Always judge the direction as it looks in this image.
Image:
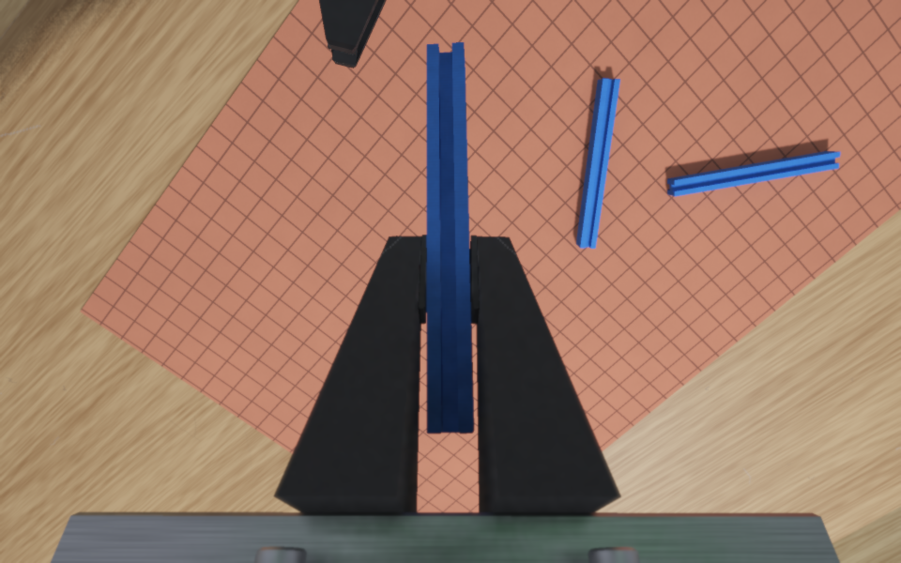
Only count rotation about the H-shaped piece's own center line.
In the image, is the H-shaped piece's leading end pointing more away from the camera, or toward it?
away
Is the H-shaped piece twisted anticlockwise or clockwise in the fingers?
anticlockwise
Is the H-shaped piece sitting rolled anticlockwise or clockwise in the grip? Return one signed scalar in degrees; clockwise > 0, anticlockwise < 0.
-4
